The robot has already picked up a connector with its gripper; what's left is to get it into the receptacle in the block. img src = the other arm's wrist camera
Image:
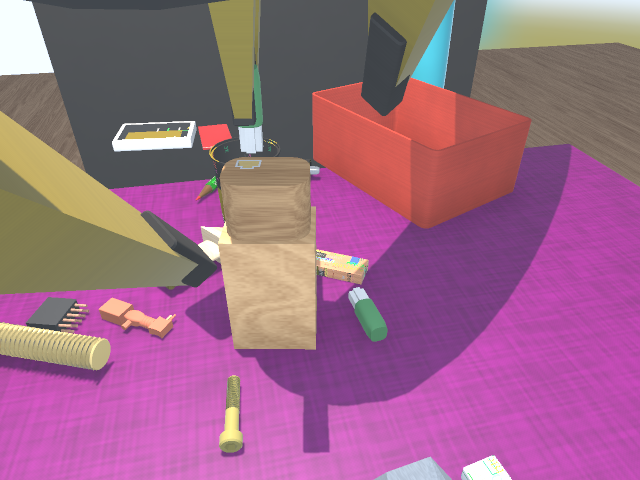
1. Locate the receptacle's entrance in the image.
(248, 163)
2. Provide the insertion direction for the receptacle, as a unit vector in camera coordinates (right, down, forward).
[-0.01, 0.82, 0.57]
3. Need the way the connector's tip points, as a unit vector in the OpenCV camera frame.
[-0.01, 0.83, 0.56]
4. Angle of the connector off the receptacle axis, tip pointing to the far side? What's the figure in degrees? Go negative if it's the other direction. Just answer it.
0
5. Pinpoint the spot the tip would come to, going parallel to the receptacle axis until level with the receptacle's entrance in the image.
(254, 168)
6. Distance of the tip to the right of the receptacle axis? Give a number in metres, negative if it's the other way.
0.0029
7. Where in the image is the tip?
(252, 149)
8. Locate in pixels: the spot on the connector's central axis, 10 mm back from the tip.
(250, 132)
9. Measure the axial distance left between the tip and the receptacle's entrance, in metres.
0.0114
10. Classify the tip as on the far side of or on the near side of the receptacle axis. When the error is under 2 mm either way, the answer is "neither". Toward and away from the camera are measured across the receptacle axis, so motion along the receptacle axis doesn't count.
near side
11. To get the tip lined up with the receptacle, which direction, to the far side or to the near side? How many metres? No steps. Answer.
0.0066 m to the far side
